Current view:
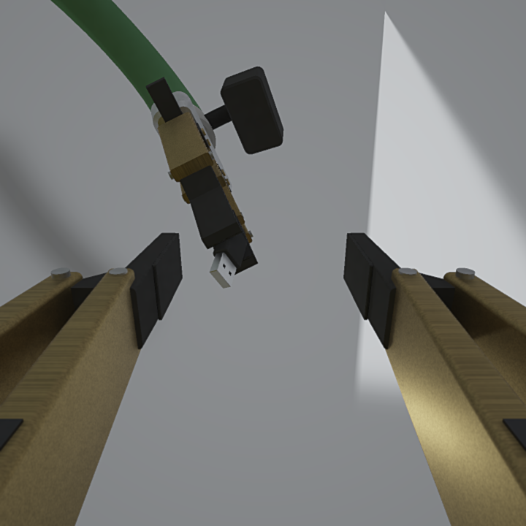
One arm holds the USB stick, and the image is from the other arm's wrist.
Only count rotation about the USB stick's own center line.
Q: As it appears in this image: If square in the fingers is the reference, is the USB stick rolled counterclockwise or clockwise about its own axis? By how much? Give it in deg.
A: 8 deg counterclockwise
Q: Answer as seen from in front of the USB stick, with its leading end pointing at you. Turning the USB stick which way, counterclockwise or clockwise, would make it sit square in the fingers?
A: Clockwise
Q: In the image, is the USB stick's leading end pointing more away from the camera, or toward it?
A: Toward
